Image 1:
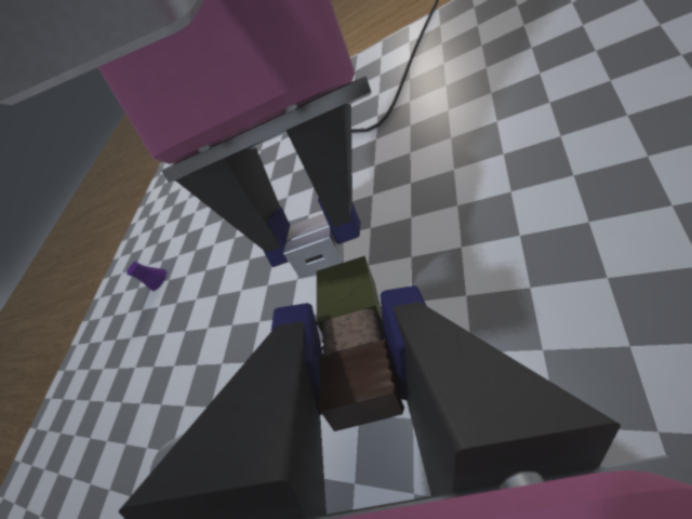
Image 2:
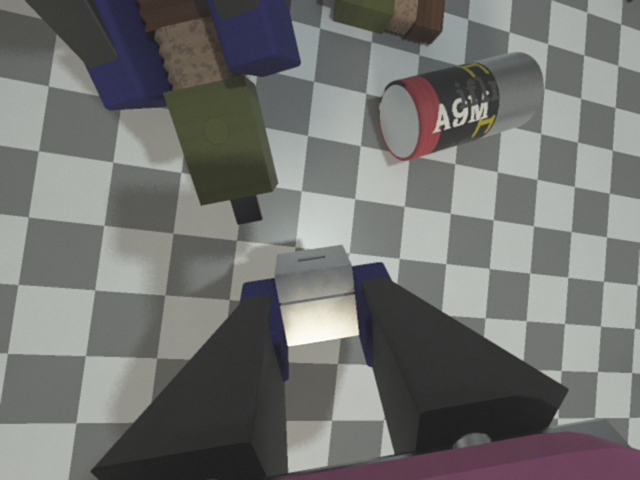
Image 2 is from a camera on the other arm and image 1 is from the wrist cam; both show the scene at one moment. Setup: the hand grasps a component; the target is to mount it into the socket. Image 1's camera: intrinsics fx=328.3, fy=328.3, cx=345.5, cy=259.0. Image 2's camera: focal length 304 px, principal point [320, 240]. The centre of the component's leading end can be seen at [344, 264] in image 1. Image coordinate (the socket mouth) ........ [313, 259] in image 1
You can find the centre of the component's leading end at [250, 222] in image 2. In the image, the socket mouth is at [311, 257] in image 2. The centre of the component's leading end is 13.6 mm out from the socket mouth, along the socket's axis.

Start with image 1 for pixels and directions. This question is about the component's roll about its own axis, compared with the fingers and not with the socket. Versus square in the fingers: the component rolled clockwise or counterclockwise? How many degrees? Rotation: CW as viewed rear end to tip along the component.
Counterclockwise, 12 degrees

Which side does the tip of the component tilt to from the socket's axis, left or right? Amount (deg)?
Left, 3 degrees

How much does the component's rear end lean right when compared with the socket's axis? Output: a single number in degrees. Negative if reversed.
3

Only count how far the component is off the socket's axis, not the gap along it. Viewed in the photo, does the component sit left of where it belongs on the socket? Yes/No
No

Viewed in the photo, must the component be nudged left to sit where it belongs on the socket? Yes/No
Yes

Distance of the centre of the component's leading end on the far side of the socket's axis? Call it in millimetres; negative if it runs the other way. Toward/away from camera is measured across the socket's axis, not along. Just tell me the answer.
-8.4

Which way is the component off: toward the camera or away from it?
Toward the camera, 8.4 mm.

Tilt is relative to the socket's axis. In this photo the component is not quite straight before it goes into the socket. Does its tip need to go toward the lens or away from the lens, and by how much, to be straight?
Toward the lens, 2°

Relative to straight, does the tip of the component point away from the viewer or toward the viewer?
away

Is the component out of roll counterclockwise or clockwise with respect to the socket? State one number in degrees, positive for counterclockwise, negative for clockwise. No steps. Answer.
-4
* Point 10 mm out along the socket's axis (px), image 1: [312, 274]
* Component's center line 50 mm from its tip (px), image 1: [358, 381]
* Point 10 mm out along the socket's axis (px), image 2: [306, 224]
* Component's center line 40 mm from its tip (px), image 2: [202, 51]
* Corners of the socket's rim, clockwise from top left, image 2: [297, 258], [324, 254], [325, 257], [297, 261]
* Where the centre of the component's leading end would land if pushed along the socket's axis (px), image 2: [260, 268]
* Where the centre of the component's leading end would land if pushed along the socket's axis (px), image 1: [344, 244]
